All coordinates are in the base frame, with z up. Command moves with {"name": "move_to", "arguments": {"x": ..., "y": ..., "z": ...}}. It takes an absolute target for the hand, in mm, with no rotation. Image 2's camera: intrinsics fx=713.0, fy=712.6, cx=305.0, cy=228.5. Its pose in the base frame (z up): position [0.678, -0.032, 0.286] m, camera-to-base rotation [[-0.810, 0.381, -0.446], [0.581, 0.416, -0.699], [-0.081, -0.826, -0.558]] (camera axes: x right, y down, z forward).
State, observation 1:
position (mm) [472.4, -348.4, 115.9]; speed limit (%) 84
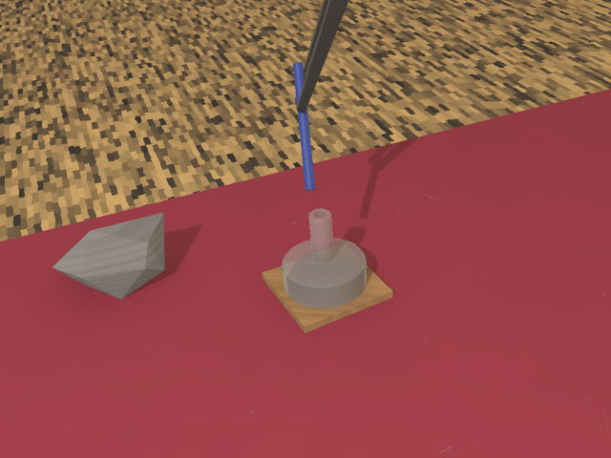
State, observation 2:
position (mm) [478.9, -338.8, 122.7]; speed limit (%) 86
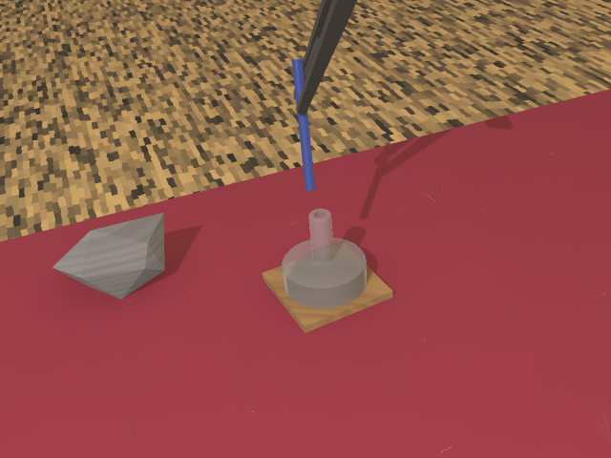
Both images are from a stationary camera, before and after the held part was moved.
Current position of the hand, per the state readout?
[478.9, -338.8, 122.7]

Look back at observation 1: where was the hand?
[472.4, -348.4, 115.9]

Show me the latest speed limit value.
86%

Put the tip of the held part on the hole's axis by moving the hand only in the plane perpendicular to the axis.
{"name": "move_to", "arguments": {"x": 470.6, "y": -343.4, "z": 122.7}}
